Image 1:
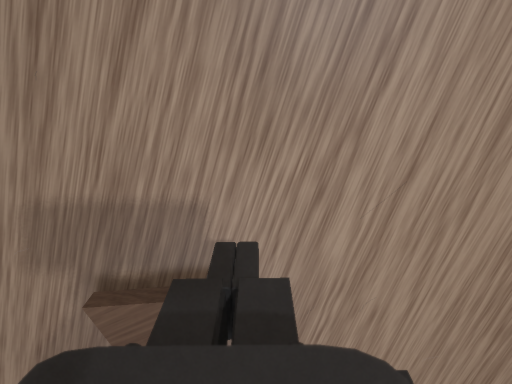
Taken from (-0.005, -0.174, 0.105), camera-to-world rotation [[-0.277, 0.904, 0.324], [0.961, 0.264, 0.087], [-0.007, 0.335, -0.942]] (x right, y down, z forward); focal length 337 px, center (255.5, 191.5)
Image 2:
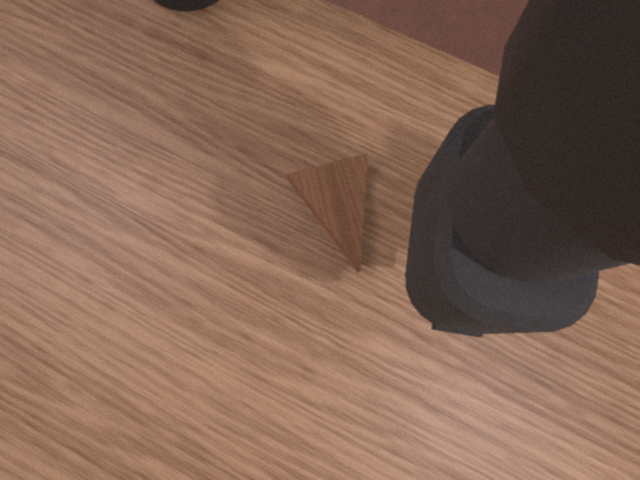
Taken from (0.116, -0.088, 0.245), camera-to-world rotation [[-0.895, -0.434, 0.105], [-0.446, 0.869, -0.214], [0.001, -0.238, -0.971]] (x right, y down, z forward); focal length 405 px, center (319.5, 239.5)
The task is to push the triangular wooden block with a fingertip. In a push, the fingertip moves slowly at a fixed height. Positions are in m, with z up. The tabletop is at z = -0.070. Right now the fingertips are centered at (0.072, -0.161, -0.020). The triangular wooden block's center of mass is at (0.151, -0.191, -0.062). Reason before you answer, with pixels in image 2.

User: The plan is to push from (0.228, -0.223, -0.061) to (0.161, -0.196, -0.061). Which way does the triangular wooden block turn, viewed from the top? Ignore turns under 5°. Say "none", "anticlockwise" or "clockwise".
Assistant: Center of mass: (337, 200)
Path: (271, 128) to (329, 189)
Looking along the push, its line passes 0.001 m left of the center of mass.
That leaves almost no lever to turn it.
Answer: none
